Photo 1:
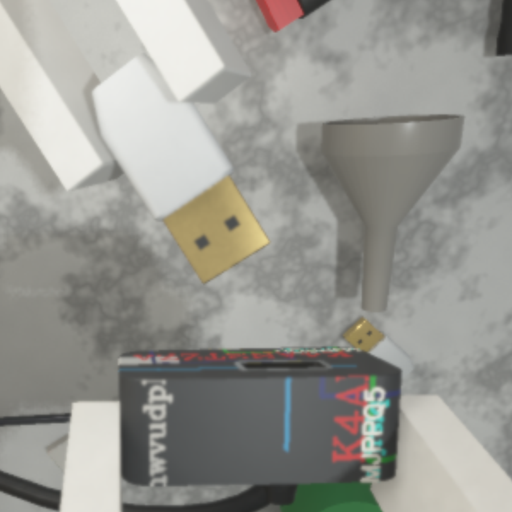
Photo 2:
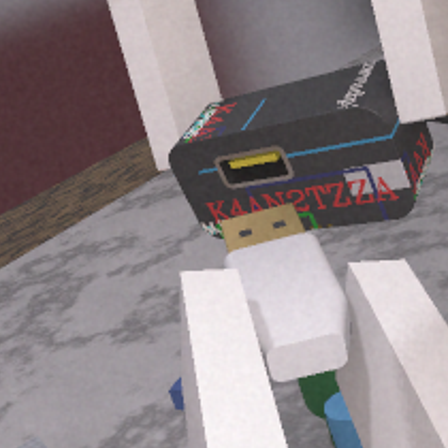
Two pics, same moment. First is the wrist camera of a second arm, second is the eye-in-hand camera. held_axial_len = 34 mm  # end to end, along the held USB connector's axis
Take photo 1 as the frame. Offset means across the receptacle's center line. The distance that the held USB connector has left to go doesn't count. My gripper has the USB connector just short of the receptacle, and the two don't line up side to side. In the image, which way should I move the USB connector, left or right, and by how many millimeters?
Right, 7.3 mm
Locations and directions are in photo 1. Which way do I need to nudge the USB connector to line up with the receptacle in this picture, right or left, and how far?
Right, 7.3 mm
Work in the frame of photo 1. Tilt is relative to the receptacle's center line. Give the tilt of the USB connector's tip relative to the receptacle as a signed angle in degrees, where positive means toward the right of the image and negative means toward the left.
+31.8°
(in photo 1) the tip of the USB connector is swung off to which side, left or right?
right
